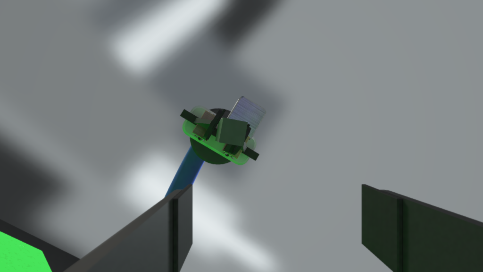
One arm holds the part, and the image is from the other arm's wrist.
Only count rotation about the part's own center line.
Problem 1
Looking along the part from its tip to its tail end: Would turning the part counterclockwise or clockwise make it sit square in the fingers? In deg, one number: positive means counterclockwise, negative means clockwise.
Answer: -21

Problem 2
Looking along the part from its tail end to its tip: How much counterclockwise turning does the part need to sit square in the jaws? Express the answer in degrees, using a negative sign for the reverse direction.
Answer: 21

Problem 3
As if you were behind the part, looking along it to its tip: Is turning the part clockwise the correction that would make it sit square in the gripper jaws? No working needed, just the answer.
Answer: no
